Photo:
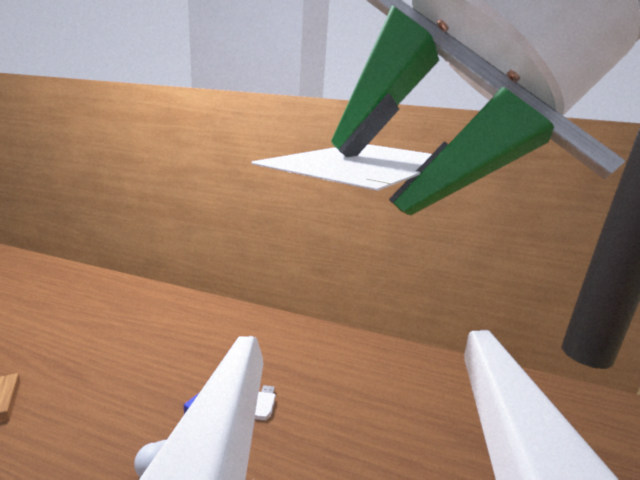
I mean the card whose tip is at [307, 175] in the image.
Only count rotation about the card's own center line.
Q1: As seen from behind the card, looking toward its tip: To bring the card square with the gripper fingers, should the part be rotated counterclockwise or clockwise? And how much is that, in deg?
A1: counterclockwise, 30 degrees
